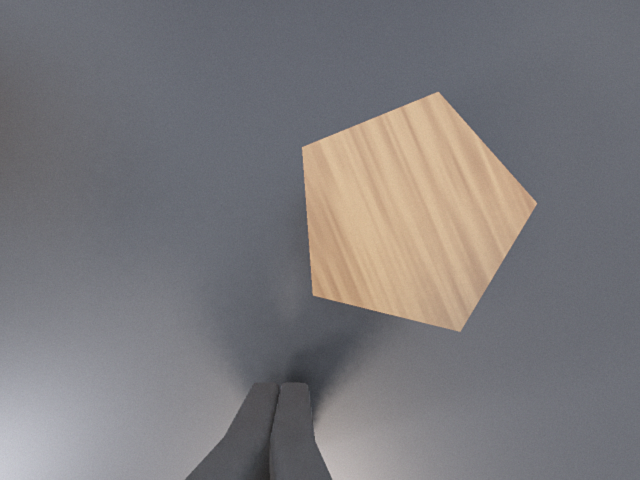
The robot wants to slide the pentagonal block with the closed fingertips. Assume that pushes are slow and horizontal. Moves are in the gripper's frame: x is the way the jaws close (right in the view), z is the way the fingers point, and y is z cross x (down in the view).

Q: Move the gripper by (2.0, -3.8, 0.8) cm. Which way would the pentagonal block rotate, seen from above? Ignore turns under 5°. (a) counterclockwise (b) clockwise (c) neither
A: c

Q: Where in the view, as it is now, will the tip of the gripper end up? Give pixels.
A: (370, 253)

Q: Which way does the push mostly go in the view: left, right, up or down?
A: up

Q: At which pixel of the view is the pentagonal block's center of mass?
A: (392, 223)

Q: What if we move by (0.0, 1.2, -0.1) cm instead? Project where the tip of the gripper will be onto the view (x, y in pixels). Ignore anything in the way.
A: (280, 474)

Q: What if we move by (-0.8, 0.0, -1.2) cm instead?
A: (232, 456)

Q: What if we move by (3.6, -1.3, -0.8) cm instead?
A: (451, 389)
